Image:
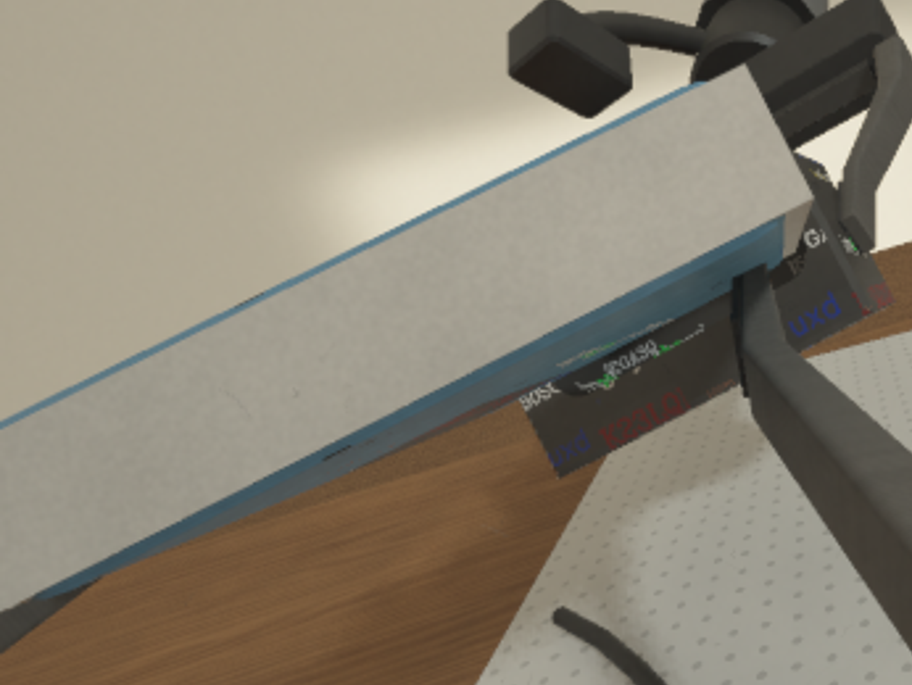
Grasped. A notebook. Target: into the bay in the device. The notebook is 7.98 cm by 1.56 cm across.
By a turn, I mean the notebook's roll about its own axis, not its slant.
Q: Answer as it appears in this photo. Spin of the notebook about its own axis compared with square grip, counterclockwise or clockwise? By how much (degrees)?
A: 20 deg counterclockwise
